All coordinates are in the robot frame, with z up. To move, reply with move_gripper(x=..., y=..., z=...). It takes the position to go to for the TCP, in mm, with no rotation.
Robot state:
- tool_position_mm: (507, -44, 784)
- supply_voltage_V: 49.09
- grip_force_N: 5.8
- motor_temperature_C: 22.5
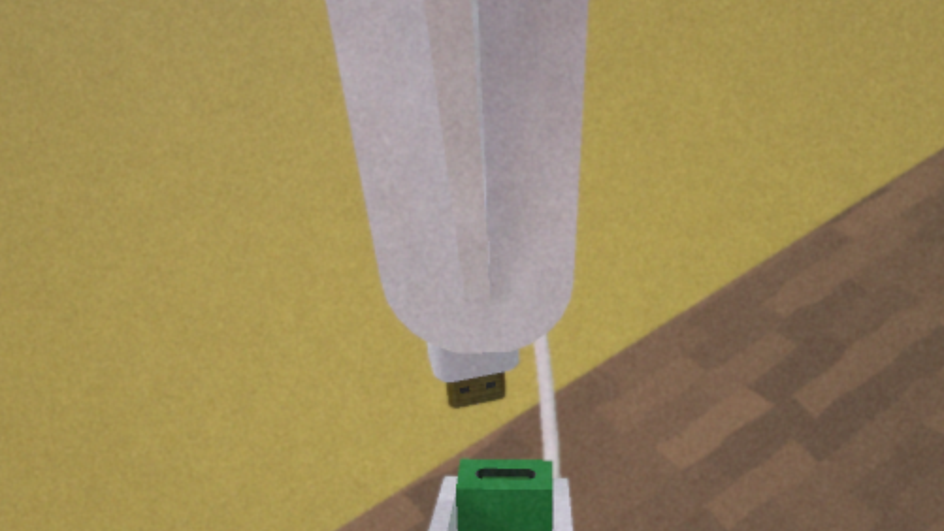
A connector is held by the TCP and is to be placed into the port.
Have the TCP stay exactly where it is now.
move_gripper(x=507, y=-44, z=784)
